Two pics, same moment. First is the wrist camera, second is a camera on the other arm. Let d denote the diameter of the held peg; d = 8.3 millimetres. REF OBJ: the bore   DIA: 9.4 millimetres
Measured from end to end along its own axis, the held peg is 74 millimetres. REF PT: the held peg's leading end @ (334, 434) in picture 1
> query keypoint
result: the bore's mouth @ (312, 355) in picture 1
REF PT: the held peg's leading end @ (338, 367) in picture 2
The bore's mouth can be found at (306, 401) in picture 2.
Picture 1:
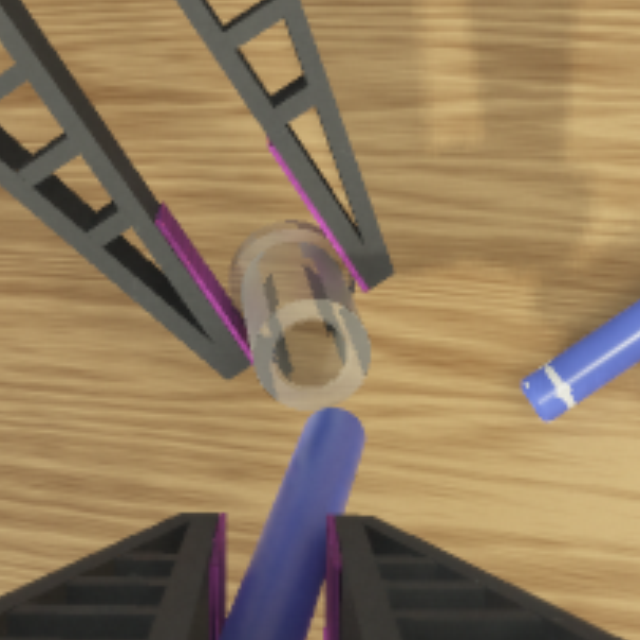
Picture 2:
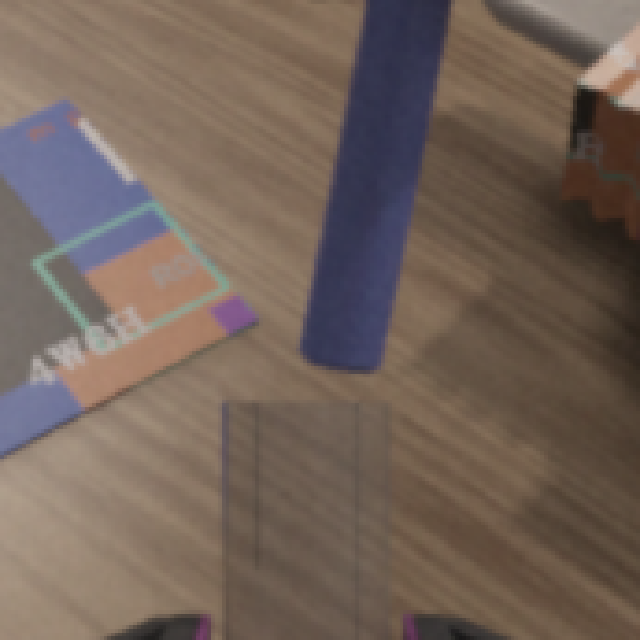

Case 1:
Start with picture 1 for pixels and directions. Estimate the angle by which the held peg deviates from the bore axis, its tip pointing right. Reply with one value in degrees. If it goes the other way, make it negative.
12.8
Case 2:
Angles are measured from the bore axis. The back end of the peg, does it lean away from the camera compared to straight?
No
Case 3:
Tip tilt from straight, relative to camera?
4.7° away from the camera.
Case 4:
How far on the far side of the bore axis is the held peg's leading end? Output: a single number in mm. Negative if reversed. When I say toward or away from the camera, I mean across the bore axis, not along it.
10
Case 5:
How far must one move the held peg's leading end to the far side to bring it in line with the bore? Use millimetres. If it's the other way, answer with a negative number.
-10
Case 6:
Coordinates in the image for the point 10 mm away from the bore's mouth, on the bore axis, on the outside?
(320, 381)
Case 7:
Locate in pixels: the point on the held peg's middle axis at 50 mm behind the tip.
(274, 605)
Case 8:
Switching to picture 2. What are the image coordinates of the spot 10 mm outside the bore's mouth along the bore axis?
(305, 293)
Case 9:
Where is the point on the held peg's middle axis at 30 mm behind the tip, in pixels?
(397, 64)
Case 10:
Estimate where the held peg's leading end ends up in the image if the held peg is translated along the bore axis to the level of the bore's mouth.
(338, 401)
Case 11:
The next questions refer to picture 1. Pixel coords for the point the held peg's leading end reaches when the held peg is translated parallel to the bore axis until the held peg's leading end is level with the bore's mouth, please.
(332, 425)
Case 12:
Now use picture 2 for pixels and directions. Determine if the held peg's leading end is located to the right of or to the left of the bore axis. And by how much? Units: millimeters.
Right, 3 mm
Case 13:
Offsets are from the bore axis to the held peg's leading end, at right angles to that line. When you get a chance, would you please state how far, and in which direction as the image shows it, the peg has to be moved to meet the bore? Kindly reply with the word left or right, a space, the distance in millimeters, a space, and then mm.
left 3 mm
